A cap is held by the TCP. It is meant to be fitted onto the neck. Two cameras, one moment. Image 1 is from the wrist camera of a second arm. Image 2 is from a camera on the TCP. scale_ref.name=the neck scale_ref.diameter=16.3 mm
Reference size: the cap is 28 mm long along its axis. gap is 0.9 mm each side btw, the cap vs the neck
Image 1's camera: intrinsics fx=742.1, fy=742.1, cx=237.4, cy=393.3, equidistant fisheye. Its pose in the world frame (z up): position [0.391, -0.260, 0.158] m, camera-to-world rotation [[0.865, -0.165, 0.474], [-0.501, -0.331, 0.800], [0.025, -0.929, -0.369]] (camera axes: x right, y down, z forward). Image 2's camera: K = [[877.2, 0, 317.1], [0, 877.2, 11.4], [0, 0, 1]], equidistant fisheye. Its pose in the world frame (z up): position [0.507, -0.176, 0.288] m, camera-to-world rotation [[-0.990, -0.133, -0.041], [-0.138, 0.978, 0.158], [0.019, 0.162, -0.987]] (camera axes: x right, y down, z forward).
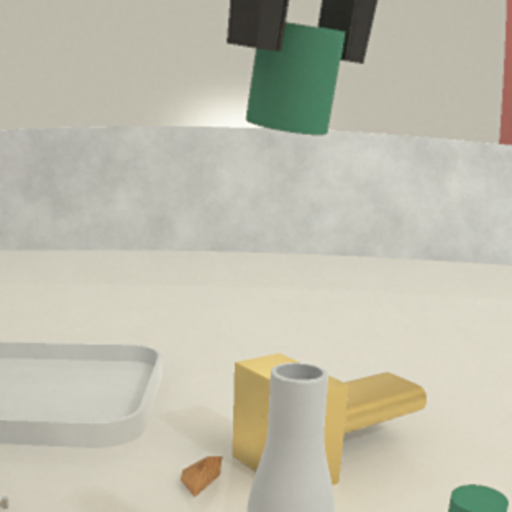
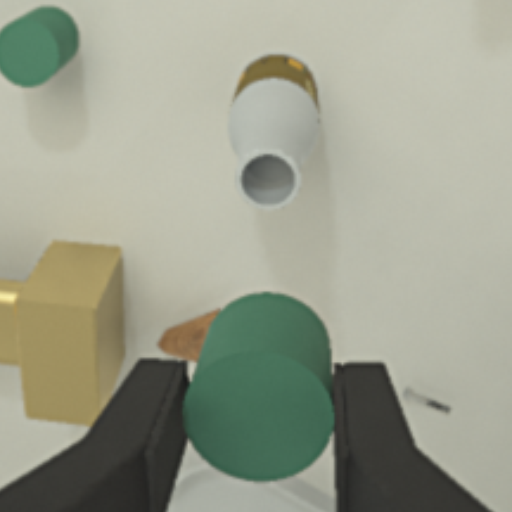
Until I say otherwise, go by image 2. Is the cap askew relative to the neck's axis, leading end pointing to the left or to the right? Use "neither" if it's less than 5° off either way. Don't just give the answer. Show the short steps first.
Leading end at (268, 349)
20 mm back along its center line: (261, 397)
If it were straight, that would be at (264, 415)
The difference has a component of 4.4 px to the left
At about 6.52 px/mm, that's 4.4 / 6.52 = 0.7 mm
Its rear end leans asin(0.7 / 20) = 2° that way, so its leading end points to the right
So: neither
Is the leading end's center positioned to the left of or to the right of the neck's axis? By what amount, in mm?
Right, 2.8 mm
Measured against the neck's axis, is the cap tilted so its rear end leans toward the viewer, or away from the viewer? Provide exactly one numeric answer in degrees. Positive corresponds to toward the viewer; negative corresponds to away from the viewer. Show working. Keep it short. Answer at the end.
Leading end at (268, 349)
20 mm back along its center line: (261, 397)
If it were straight, that would be at (264, 415)
The difference has a component of 16.4 px toward the viewer
At about 5.15 px/mm, that's 16.4 / 5.15 = 3.2 mm
Its rear end leans asin(3.2 / 20) = 9° that way, so its leading end points away from the viewer
So: 9
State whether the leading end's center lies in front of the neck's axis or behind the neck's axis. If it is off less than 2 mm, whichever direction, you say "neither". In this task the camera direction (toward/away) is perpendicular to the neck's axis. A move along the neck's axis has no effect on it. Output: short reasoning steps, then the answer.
Image 2: leading end at (268, 349), neck at (268, 180)
Image 1: leading end at (286, 126), neck at (299, 371)
Let g be the gap along the axis, d the offset away from image 2's camera, and s the offset to the right in image 2
s ≈ 2.8 mm
In image 2 it looks 30.0 mm out along the axis: 0.35 g + 0.94 d - 0.02 s = 30.0
In image 1 it looks 64.4 mm out along the axis: 0.94 g + 0.27 d - 0.21 s = 64.4
Solving: g = 67.1 mm, d = 7.0 mm
So: Behind
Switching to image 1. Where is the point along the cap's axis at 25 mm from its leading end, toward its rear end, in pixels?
(301, 34)
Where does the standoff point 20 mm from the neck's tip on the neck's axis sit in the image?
(303, 302)
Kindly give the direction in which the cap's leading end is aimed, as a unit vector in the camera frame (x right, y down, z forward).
[-0.14, 0.87, 0.47]
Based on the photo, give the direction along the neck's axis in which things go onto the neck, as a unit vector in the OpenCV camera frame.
[-0.02, 0.93, 0.37]
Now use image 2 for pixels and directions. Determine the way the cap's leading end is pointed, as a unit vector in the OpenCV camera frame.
[0.00, 0.00, 1.00]
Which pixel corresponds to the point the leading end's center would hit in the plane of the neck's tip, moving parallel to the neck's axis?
(277, 207)
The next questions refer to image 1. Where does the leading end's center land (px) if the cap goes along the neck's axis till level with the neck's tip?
(276, 365)
